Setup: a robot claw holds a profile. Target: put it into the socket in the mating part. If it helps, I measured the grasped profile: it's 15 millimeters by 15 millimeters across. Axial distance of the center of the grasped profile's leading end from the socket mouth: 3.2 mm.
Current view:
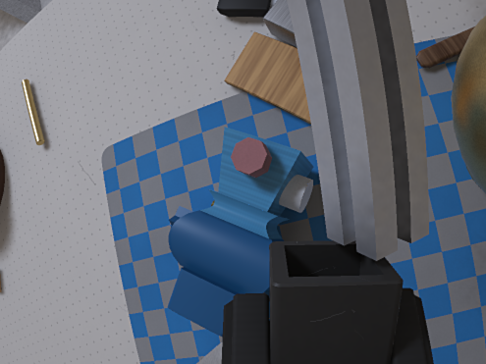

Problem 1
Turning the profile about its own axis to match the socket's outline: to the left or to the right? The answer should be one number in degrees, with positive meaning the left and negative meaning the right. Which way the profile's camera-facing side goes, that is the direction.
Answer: 28
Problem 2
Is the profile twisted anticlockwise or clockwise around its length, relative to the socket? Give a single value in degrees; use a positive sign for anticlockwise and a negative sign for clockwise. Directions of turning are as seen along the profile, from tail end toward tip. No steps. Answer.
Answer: 28
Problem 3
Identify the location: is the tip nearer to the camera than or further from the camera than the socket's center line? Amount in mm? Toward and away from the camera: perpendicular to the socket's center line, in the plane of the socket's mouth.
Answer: further, 6.3 mm
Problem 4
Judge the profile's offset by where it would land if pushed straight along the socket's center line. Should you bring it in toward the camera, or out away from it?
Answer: In toward the camera
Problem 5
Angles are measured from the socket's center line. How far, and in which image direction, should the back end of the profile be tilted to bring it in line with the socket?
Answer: 7° to the right
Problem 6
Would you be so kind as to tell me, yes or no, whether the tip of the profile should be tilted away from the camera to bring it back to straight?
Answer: No
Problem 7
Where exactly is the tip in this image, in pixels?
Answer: [377, 236]
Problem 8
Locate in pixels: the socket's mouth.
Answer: [329, 258]
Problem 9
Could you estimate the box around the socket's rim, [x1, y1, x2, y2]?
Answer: [284, 244, 384, 277]
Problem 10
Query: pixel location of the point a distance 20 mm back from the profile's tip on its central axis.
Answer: [369, 138]
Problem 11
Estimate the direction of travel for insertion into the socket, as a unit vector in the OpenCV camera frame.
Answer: [0.04, 0.95, 0.32]
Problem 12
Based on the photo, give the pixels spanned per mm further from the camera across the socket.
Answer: 1.8
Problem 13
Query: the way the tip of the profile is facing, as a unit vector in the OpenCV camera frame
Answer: [0.21, 0.89, 0.40]
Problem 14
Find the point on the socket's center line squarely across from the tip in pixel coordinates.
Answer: [330, 242]
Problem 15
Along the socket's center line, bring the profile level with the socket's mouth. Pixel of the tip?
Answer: [376, 250]
